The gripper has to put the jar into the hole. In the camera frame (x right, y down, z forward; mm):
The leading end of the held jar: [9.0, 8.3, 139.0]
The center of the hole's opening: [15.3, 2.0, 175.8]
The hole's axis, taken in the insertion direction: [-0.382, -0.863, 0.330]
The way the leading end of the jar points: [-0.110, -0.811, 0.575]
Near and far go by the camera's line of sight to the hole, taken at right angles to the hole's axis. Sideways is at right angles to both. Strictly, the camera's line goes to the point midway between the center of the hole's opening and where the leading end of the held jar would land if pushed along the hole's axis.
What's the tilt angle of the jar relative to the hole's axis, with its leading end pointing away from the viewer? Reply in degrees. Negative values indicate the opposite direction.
18
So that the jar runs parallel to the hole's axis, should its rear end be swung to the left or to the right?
Right
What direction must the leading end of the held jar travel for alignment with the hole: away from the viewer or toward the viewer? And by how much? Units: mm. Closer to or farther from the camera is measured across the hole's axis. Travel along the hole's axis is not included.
Away, 34.1 mm
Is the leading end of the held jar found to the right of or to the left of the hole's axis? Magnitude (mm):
Left, 6.2 mm
